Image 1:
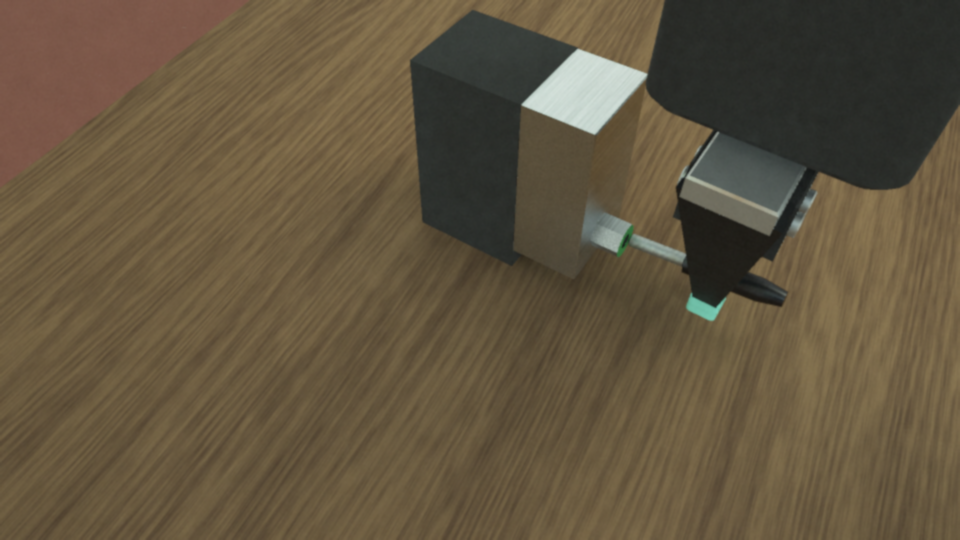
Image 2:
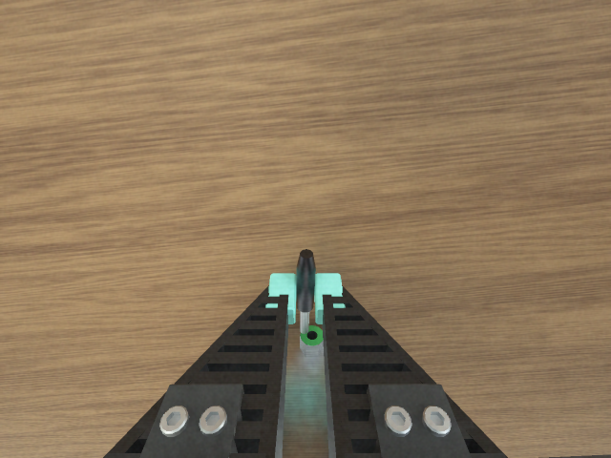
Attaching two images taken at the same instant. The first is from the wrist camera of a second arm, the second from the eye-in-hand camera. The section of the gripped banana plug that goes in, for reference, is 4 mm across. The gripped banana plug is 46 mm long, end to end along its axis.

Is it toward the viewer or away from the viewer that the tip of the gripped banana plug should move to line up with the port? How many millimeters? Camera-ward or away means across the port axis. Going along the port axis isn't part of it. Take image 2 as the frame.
2.2 mm toward

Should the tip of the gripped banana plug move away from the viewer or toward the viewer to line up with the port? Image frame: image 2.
toward

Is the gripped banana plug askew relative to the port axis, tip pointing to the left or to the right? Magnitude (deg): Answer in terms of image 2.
1 degree left

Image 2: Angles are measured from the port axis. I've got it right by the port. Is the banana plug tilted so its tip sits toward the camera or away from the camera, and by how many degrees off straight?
Tip away from the camera, 5°

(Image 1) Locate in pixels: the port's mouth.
(625, 241)

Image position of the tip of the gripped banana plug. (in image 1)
(630, 239)

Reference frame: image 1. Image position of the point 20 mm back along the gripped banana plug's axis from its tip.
(693, 263)

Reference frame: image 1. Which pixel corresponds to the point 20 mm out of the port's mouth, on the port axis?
(688, 269)

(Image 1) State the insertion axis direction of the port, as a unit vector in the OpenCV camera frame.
[-0.84, -0.42, 0.36]

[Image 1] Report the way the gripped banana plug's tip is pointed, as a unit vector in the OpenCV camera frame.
[-0.83, -0.36, 0.43]

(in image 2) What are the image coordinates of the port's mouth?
(312, 335)

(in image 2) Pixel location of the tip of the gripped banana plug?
(304, 330)

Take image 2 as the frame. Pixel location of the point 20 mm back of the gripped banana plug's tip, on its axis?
(305, 302)

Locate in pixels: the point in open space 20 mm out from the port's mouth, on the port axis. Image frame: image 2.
(313, 303)

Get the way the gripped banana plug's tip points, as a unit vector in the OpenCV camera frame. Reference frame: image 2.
[-0.02, 0.79, 0.62]

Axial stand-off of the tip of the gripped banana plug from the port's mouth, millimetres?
0.3 mm

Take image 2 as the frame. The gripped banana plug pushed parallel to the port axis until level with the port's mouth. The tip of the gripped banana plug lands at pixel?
(304, 330)

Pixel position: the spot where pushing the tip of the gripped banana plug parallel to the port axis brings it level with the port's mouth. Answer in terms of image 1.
(629, 239)

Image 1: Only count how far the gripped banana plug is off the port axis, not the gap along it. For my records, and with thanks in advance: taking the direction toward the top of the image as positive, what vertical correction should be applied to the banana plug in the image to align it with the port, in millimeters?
-1.0 mm

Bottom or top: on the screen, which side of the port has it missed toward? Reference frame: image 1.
top

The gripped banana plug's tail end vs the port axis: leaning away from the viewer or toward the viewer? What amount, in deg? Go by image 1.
4 degrees toward

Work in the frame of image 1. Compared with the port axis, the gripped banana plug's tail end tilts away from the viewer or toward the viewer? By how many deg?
4 degrees toward
